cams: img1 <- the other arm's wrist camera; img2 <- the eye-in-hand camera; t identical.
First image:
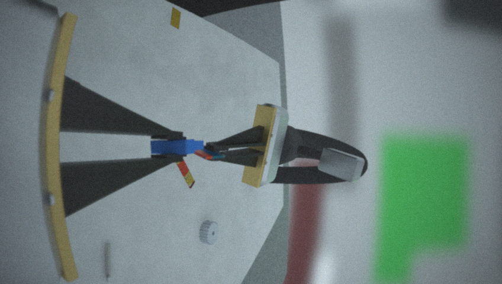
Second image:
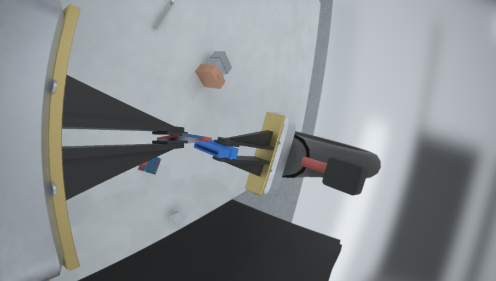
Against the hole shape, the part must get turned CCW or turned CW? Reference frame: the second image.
CW
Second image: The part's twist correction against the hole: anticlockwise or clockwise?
The twist correction is clockwise.
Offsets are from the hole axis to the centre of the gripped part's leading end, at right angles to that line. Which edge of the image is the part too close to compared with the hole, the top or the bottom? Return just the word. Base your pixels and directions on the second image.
top
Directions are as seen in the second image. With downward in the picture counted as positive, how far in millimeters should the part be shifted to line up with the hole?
+6.3 mm
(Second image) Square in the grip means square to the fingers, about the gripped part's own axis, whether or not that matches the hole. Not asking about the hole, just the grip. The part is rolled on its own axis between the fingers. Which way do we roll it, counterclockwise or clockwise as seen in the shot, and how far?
Clockwise, 7°
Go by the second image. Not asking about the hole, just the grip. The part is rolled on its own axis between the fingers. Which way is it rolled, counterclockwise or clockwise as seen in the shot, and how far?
Counterclockwise, 7°
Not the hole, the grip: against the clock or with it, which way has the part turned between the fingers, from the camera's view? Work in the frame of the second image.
against
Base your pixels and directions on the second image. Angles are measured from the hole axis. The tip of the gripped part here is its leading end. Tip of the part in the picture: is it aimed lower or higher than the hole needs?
lower
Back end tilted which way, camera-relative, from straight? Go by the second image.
Toward the camera.
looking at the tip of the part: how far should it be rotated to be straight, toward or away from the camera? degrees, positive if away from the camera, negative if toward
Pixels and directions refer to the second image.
-5°
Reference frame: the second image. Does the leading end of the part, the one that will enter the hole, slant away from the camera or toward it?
away
